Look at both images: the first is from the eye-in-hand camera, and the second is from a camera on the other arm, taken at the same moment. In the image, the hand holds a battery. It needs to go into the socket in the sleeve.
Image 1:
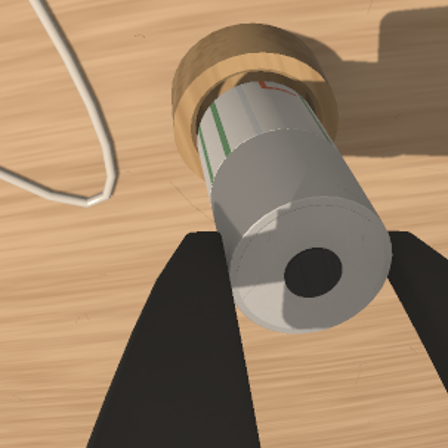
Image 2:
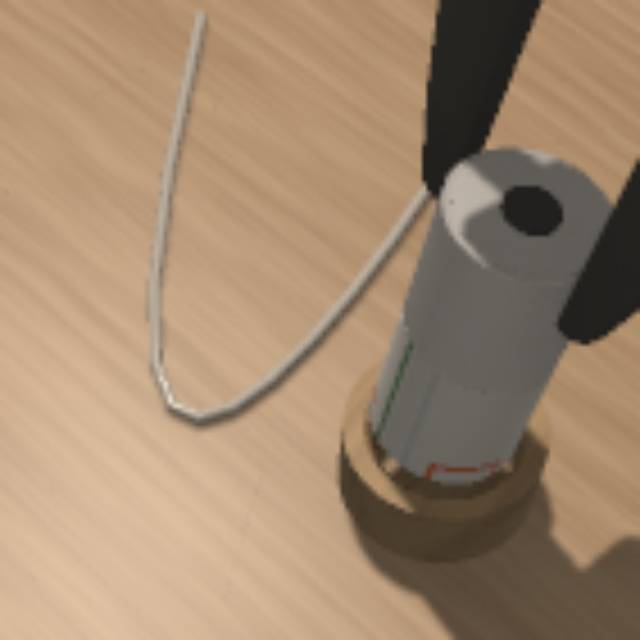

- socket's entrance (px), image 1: [257, 127]
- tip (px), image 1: [257, 137]
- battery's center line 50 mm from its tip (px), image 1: [300, 239]
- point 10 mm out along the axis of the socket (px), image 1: [262, 147]
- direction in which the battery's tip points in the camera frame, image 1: [-0.04, -0.56, 0.83]
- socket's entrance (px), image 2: [446, 429]
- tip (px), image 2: [444, 421]
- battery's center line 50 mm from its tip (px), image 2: [512, 256]
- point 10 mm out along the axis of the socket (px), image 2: [452, 402]
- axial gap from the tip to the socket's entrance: 4 mm
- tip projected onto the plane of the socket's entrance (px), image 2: [442, 430]
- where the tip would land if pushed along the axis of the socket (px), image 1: [256, 130]
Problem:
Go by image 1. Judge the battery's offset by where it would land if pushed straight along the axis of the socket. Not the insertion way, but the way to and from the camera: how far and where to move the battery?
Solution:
1 mm closer to the camera
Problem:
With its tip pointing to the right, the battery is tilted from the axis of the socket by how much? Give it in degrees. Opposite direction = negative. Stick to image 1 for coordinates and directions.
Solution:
-4
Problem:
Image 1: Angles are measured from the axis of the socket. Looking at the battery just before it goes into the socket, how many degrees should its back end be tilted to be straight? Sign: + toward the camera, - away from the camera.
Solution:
-8°
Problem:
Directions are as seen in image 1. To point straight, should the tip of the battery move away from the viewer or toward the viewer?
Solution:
toward
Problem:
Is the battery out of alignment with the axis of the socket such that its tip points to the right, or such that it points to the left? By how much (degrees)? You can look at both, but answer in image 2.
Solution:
left, 7°
